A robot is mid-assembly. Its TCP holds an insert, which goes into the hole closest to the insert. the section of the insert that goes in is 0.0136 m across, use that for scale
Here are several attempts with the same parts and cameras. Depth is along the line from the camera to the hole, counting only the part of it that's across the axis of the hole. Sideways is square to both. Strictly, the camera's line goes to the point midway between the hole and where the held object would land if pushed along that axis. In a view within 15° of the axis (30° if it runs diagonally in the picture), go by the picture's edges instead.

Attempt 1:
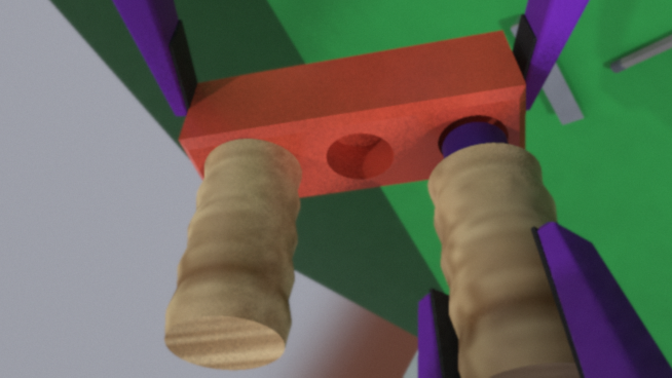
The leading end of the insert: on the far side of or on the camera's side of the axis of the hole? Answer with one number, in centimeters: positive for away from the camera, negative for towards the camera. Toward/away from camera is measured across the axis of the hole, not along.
0.00
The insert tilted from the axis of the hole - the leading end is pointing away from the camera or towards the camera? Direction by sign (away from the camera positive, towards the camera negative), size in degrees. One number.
0
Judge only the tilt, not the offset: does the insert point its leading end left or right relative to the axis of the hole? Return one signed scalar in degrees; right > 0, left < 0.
0
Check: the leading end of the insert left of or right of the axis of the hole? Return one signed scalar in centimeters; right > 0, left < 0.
0.00
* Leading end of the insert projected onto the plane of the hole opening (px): x=472, y=140
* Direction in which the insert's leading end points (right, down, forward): [0.00, -0.63, 0.77]

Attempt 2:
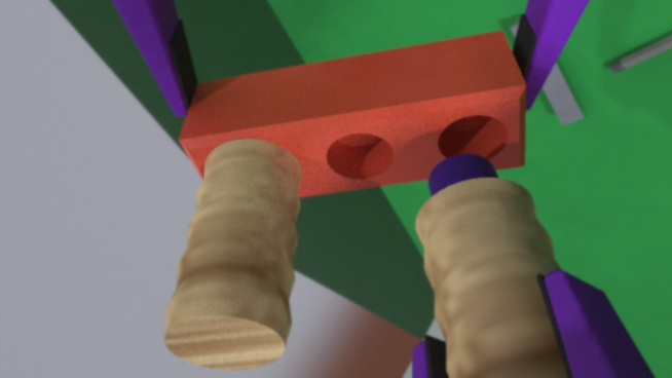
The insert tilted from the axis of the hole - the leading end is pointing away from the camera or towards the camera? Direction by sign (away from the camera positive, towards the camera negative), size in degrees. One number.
1
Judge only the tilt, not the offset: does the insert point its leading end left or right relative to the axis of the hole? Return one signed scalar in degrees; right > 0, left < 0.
-4
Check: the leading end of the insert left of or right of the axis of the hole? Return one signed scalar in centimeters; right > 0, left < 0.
-0.42
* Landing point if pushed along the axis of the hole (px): x=453, y=142
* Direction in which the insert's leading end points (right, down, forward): [-0.06, -0.61, 0.79]

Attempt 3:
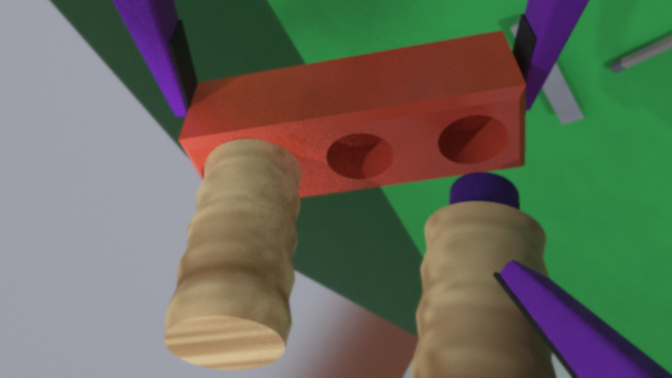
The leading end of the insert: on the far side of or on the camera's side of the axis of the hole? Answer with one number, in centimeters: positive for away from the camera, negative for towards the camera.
0.41
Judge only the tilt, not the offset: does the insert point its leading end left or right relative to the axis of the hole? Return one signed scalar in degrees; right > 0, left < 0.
12
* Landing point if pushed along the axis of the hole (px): x=473, y=153
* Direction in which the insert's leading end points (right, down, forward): [0.21, -0.66, 0.72]

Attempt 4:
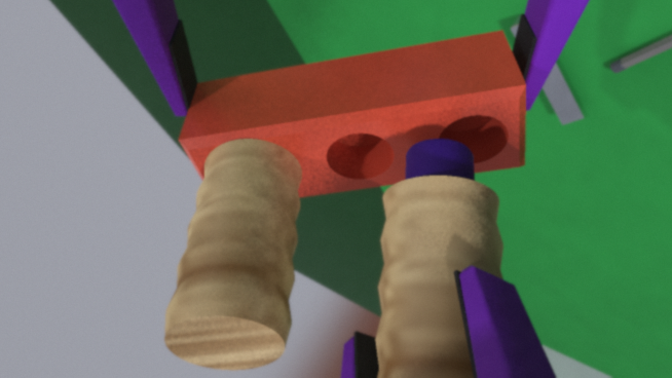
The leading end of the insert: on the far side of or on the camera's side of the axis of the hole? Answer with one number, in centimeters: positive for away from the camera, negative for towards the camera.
-0.33
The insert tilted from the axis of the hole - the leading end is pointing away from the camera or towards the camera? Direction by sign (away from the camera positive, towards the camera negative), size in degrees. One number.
-12
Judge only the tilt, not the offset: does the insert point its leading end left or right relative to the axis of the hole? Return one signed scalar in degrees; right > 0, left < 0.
9
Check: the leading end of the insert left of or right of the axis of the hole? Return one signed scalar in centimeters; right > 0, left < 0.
-0.74
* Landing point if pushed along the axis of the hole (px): x=435, y=137
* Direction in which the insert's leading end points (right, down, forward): [0.10, -0.80, 0.59]

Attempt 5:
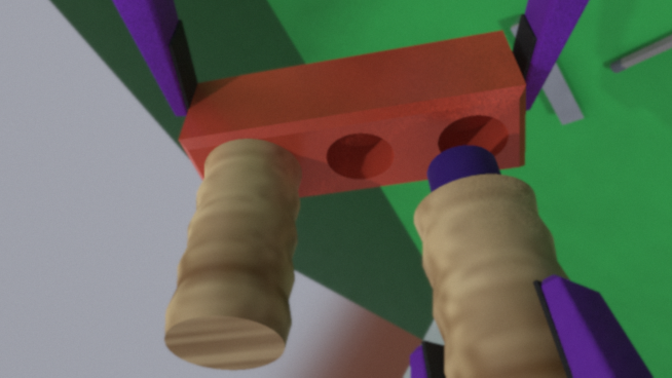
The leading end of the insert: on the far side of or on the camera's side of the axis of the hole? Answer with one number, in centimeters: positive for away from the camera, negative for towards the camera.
-0.43
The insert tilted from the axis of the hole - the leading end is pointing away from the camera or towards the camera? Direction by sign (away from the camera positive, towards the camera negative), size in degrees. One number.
-4
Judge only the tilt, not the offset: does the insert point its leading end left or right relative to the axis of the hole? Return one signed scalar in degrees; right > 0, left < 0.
-3
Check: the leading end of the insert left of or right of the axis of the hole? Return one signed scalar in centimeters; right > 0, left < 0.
-0.37
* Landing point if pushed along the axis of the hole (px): x=452, y=130
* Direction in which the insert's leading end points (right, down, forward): [-0.07, -0.67, 0.74]

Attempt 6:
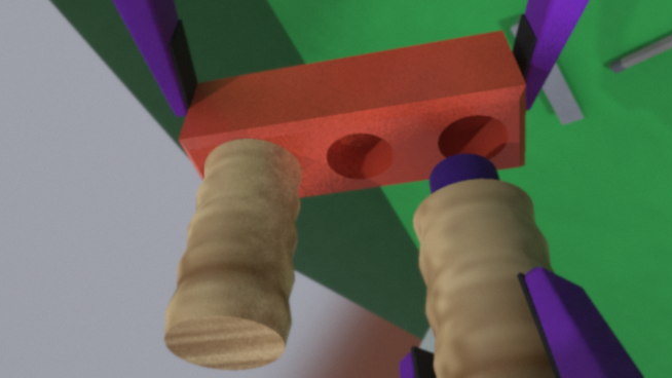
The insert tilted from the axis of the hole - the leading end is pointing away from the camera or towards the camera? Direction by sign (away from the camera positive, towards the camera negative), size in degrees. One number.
1
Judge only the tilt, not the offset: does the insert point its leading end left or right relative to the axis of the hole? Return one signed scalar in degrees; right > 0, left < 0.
-1
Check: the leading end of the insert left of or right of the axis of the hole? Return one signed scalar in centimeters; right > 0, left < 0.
-0.39
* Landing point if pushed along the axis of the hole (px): x=454, y=142
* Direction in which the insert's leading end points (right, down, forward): [-0.01, -0.62, 0.78]

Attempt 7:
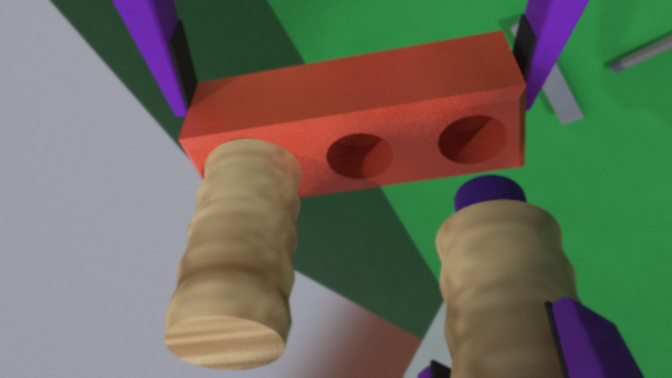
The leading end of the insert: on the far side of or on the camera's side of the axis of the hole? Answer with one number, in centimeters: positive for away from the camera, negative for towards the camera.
0.23
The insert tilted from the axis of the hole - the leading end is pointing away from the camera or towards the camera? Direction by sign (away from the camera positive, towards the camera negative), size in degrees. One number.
5
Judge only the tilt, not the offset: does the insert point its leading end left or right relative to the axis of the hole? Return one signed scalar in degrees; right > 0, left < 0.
3
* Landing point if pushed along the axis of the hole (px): x=474, y=147
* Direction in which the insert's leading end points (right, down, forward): [0.08, -0.58, 0.81]

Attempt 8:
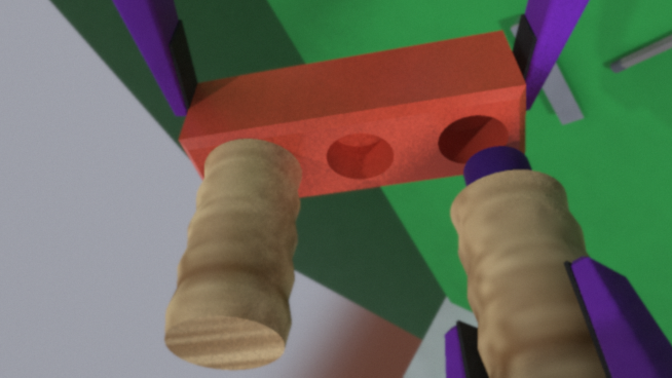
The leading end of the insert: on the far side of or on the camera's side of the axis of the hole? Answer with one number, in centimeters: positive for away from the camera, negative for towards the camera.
0.36
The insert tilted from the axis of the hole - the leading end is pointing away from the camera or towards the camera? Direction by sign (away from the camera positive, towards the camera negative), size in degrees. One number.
0
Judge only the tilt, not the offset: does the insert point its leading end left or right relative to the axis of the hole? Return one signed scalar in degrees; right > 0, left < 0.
0
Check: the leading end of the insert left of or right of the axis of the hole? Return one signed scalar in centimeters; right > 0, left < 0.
0.29
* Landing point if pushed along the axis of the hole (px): x=489, y=148
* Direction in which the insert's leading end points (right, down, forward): [0.00, -0.63, 0.78]
